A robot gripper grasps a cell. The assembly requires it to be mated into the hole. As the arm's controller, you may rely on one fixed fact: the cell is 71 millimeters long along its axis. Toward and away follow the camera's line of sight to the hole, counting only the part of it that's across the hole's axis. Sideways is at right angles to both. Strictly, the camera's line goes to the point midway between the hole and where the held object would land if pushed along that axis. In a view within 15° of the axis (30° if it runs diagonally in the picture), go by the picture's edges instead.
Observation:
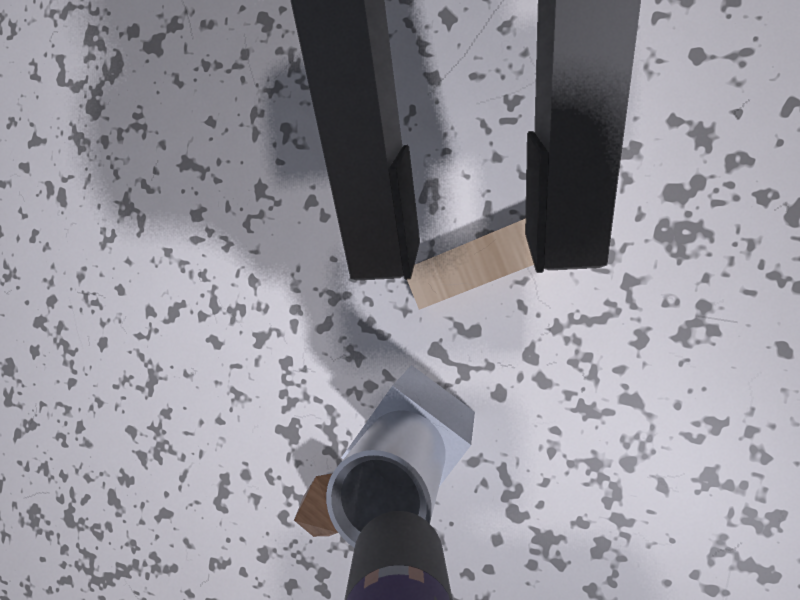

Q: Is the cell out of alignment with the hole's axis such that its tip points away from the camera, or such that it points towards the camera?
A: Away

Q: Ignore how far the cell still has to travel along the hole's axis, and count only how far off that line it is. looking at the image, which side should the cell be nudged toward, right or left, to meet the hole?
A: left

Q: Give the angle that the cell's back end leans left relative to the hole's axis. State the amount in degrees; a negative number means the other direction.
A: -9.4

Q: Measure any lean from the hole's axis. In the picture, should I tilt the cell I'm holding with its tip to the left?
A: No

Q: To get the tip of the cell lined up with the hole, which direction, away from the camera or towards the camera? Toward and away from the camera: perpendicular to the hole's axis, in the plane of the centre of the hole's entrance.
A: Towards
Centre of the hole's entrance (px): (377, 503)
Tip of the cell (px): (398, 555)
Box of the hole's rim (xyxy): [338, 463, 418, 544]
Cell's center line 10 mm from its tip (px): (398, 582)
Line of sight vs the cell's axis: 28.5 deg
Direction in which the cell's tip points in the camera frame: [0.00, 0.04, 1.00]
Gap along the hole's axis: 0.0097 m
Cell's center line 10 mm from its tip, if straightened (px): (388, 585)
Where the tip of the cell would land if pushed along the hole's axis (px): (406, 532)
